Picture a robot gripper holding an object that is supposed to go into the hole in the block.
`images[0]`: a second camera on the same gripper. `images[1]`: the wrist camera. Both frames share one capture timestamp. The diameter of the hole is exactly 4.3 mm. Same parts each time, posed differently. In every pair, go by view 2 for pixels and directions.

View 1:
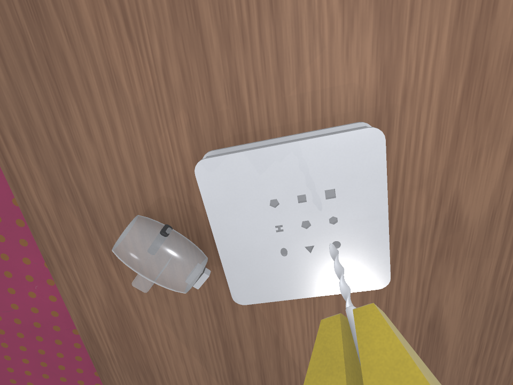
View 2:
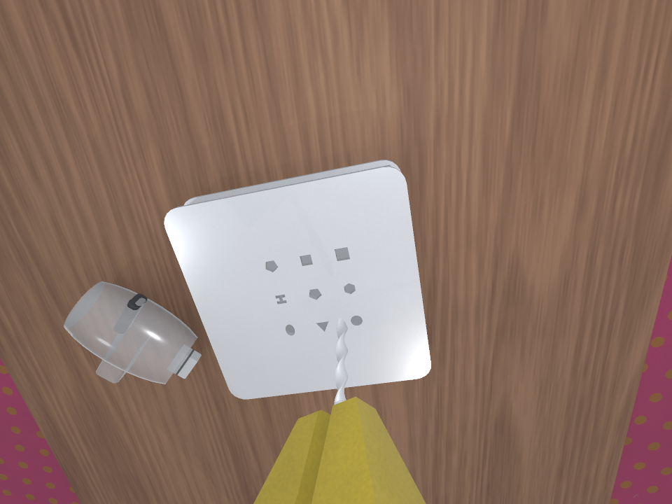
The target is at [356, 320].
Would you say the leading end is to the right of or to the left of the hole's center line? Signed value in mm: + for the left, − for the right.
5.0

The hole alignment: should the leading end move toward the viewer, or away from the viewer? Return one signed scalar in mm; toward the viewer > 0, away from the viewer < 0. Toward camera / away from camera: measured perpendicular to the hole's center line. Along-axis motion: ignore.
-7.1

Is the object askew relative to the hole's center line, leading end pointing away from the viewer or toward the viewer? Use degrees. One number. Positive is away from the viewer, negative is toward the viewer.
-10
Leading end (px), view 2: [342, 322]

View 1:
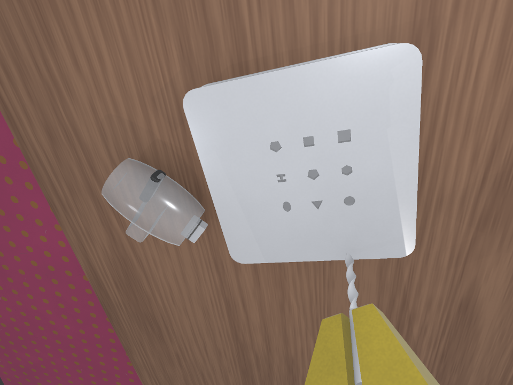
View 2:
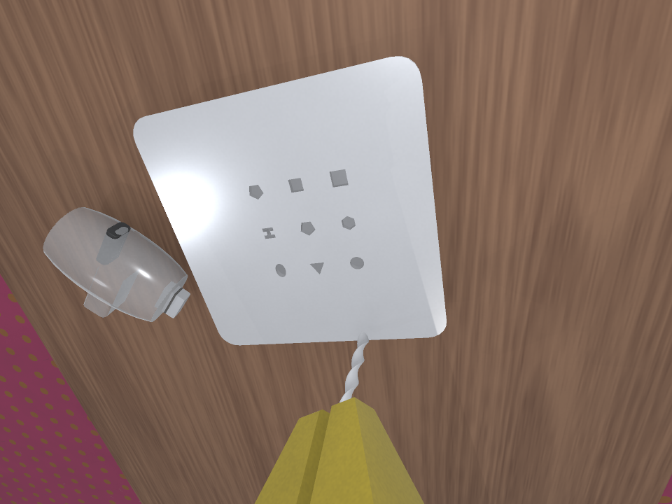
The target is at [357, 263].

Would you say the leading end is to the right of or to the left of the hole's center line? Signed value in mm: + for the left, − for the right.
-7.3

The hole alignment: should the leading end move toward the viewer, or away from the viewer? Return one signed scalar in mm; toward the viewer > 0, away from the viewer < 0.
24.9

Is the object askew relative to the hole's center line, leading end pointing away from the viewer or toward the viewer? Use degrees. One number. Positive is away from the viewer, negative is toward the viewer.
3
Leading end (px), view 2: [364, 335]

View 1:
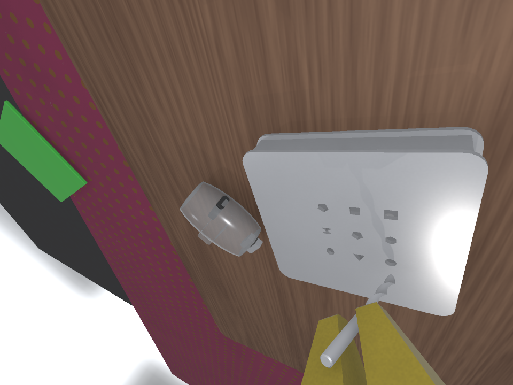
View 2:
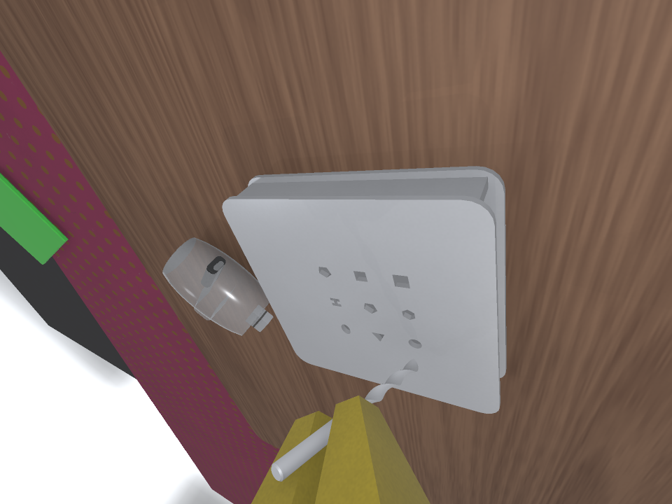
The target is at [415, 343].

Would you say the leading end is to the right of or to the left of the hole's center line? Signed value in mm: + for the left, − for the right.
-2.3

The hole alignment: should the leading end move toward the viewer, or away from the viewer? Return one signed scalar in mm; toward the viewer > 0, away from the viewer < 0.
2.6

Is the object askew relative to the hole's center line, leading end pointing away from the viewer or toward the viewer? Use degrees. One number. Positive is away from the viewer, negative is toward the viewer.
21
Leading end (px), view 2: [415, 364]

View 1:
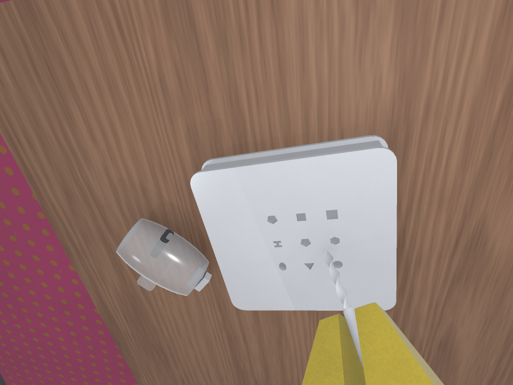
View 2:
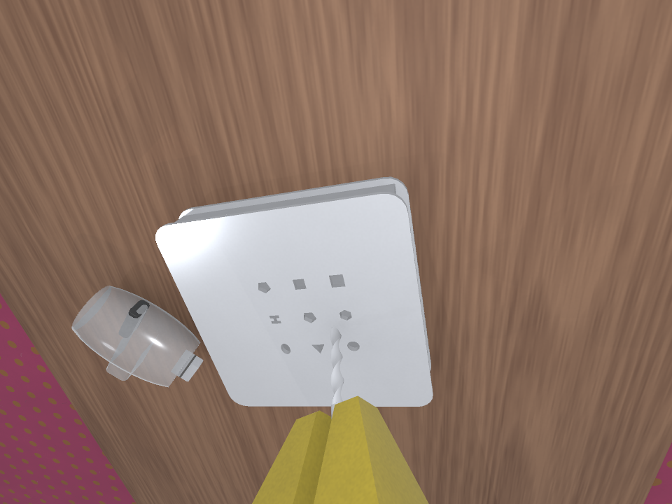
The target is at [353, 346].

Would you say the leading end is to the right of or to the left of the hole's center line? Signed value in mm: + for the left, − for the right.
7.1

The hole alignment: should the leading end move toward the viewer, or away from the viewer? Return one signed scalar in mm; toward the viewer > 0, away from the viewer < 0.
-6.7

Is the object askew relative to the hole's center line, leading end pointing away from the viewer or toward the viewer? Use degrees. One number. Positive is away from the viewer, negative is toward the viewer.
3
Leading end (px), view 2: [335, 330]

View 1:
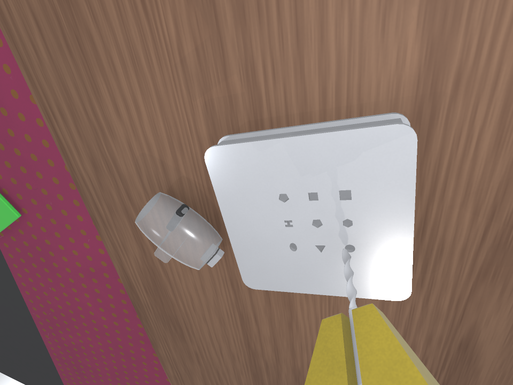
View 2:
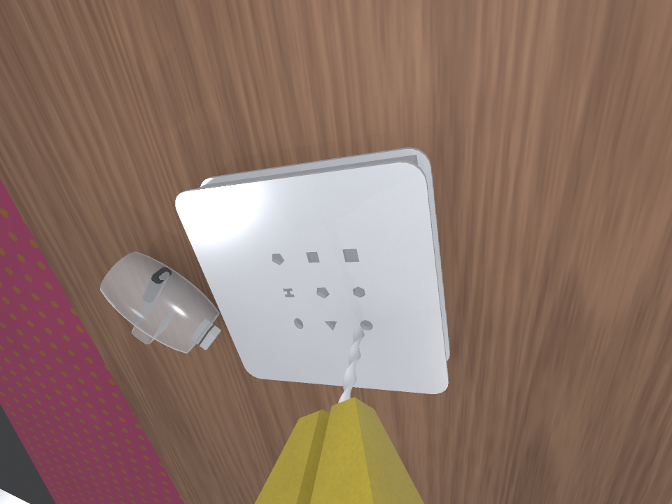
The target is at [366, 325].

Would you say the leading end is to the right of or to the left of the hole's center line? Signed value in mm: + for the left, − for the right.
1.7

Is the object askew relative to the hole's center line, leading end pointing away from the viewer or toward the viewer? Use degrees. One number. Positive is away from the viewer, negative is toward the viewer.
3
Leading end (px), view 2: [359, 329]

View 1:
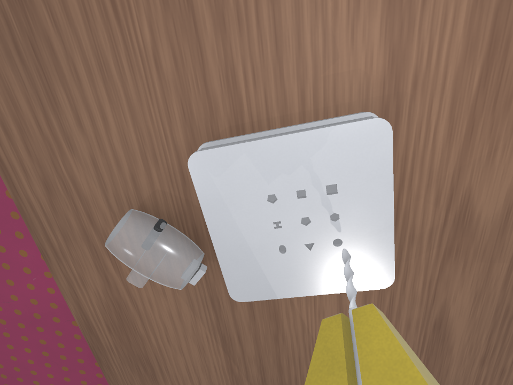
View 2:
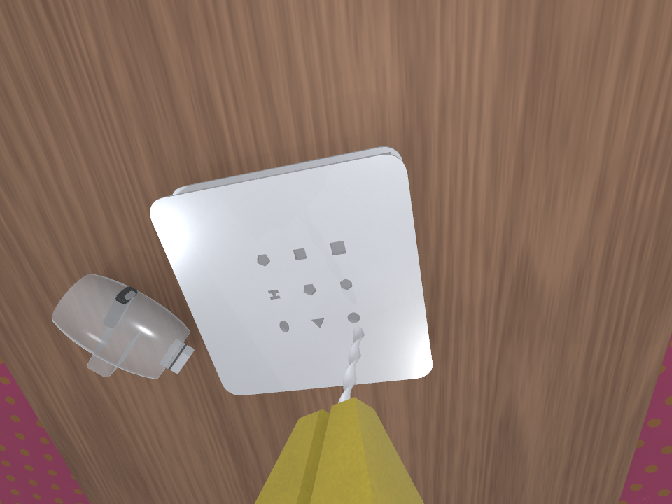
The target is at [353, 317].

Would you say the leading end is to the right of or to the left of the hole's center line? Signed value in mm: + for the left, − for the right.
-2.2

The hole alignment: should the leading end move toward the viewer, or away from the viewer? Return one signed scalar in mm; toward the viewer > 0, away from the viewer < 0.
-0.4

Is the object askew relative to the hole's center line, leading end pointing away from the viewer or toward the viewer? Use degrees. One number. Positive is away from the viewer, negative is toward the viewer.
-4
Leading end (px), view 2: [359, 329]
